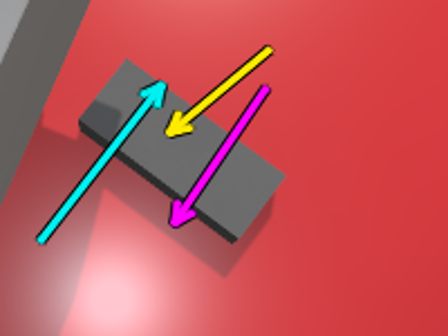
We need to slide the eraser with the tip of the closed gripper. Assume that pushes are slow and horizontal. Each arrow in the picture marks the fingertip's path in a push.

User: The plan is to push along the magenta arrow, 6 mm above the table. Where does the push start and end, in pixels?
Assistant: From [265, 89] to [174, 223]

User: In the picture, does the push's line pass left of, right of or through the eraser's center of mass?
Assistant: Right of it

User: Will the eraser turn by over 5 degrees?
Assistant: Yes.
